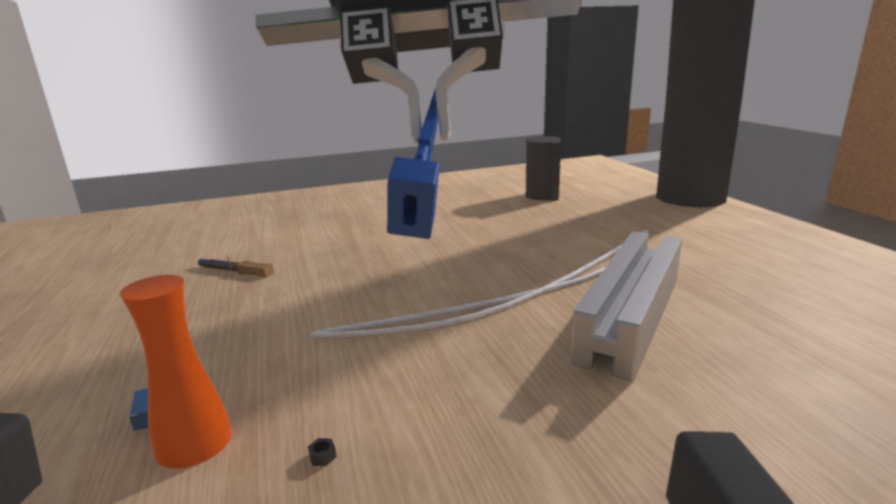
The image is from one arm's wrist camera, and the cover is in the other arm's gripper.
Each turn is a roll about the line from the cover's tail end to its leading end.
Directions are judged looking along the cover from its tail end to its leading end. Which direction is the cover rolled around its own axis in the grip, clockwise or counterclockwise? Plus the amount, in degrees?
9.5° counterclockwise
